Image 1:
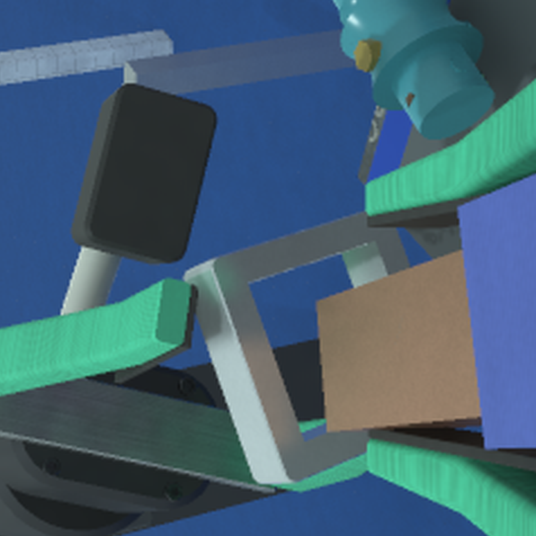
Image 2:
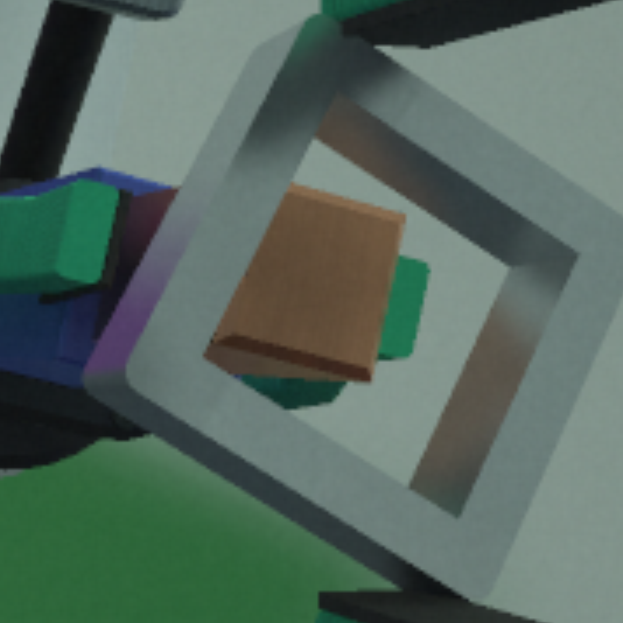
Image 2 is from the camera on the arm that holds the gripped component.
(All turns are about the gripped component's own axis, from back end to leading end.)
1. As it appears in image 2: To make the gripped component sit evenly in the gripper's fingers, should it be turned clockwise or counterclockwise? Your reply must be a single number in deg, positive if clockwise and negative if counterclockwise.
-30.7
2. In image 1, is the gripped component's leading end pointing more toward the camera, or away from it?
toward
